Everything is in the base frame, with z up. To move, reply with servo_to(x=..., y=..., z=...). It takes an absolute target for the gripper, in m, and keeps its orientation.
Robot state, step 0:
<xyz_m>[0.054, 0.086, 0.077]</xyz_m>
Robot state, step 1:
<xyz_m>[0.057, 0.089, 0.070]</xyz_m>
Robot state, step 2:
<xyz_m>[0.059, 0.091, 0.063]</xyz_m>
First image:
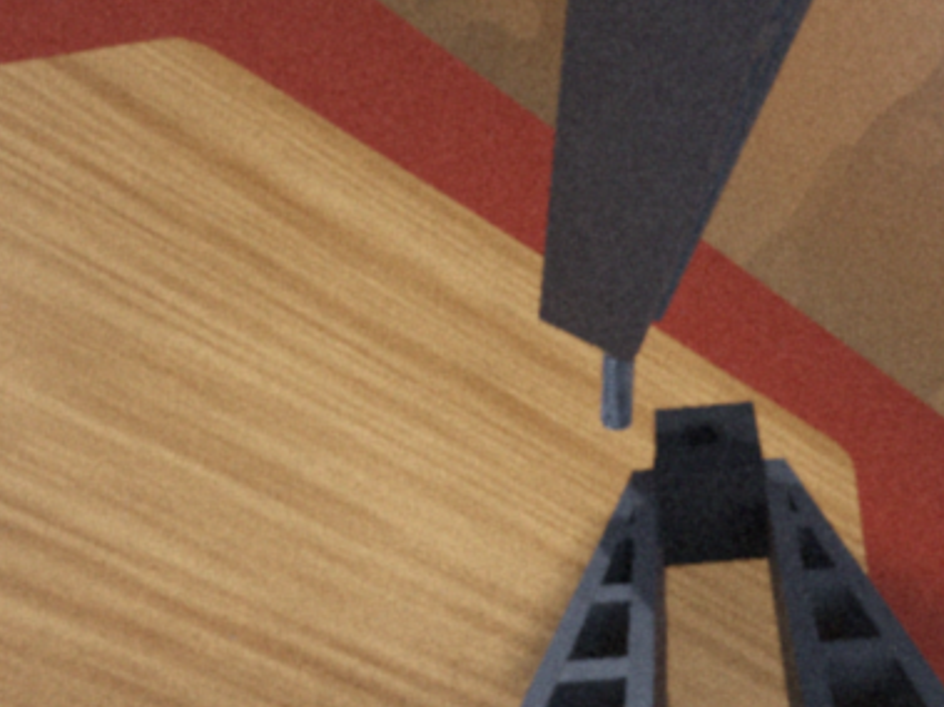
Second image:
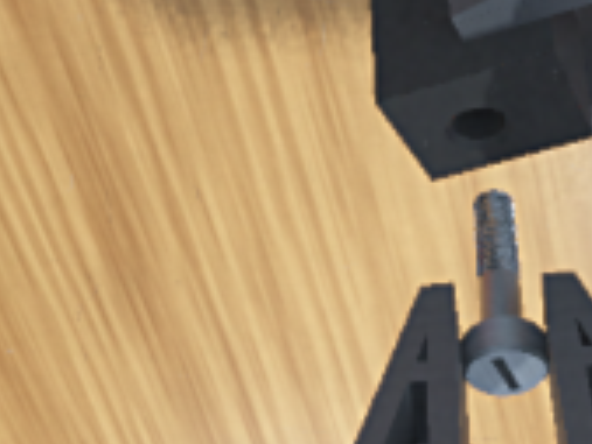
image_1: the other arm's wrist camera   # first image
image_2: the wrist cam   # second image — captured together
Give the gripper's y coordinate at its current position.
0.091 m
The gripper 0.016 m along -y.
servo_to(x=0.059, y=0.075, z=0.063)
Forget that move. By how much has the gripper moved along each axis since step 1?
[0.002, 0.002, -0.007]
